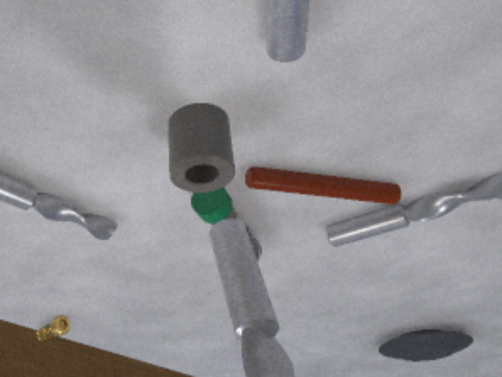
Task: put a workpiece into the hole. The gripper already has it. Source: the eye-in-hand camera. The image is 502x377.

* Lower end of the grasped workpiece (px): x=226, y=229
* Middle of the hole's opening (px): x=202, y=175
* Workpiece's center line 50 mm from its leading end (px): x=266, y=362
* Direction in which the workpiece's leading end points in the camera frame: [-0.09, -0.66, 0.75]
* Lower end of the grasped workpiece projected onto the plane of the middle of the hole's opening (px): x=219, y=161
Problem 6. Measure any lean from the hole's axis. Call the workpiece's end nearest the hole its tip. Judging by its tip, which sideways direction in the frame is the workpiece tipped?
Left
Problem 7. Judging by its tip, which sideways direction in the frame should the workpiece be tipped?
Right
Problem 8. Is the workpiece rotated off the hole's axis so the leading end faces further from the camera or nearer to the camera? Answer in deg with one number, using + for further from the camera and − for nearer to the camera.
13.6
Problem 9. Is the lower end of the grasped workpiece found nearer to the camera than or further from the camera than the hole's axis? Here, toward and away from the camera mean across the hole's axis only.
Nearer
